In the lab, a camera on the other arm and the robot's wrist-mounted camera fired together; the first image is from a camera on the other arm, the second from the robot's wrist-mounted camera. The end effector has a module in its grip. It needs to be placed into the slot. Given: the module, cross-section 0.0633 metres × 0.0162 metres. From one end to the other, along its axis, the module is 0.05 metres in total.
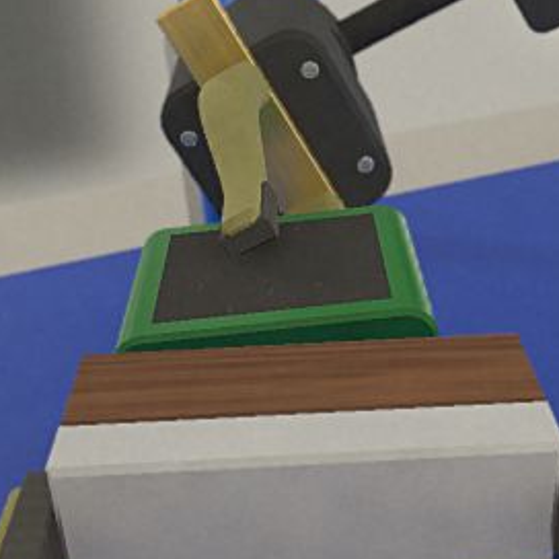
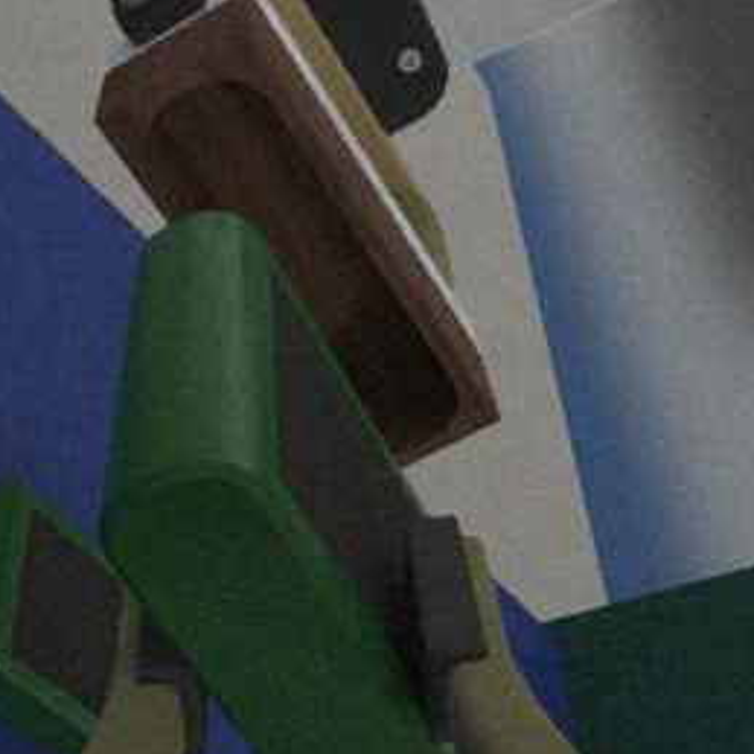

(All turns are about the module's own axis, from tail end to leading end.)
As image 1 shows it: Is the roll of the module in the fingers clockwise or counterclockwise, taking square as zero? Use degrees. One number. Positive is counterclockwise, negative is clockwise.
-24
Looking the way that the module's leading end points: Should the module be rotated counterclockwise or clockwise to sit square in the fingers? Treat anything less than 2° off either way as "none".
clockwise
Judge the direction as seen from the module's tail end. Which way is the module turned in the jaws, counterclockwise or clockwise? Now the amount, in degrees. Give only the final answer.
24° counterclockwise
